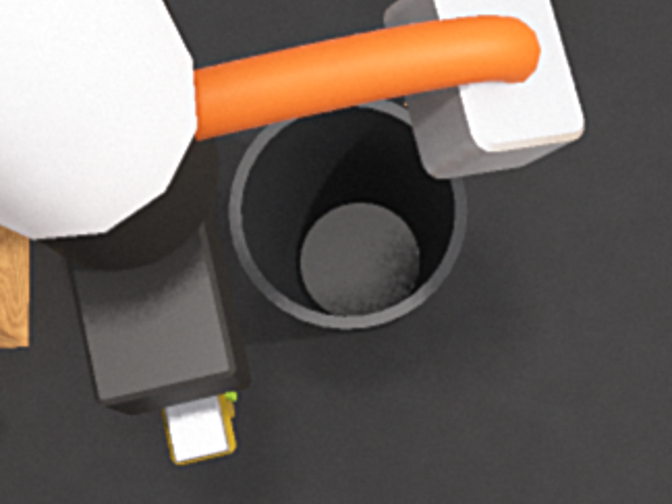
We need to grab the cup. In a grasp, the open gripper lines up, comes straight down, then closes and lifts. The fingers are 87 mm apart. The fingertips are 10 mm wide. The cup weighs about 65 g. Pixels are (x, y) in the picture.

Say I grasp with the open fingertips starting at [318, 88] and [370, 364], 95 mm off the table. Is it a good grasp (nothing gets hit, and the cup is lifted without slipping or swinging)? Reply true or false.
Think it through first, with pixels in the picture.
Way in: clear.
The fingers overlap it by 8 mm from their tips.
Width at the pads: 70 mm
Once gripped, the pads press on it head-on.
Weight: about 65 g
Center of mass: [355, 240], 3 mm horizontally from the middle of where it's gripped
The pads can hold that.
Answer: true
